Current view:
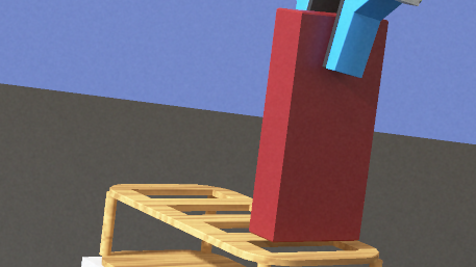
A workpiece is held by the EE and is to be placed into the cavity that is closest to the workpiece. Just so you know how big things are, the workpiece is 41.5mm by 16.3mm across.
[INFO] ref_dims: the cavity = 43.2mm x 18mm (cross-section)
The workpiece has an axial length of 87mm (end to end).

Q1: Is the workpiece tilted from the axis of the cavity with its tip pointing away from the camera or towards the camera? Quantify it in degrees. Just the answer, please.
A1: 0 deg
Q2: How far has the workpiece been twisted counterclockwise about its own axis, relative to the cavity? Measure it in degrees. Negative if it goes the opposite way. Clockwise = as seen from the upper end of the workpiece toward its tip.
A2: 0
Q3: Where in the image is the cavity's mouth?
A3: (303, 245)
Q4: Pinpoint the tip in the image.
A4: (304, 236)
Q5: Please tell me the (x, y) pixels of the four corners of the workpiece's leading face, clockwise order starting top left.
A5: (250, 232), (333, 231), (356, 240), (273, 242)
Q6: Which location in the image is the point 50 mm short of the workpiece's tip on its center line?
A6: (320, 110)
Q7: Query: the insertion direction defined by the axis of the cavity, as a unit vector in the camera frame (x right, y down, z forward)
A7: [-0.12, 0.99, 0.11]
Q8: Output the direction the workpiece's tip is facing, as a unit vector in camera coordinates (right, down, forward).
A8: [-0.12, 0.99, 0.11]
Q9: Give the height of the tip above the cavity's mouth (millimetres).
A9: 3.4 mm
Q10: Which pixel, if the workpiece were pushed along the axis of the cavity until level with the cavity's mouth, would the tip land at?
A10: (303, 245)
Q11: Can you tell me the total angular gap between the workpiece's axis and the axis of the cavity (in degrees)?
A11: 0 deg
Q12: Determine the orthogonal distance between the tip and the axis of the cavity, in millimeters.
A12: 0.5 mm
